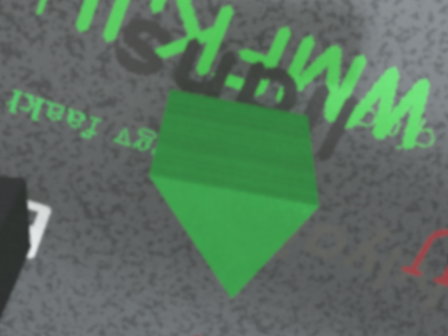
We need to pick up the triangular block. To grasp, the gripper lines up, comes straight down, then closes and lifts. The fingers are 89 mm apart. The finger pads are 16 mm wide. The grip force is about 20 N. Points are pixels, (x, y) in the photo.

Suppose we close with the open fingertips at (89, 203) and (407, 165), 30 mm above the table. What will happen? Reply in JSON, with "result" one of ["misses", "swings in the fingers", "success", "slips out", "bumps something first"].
{"result": "success"}
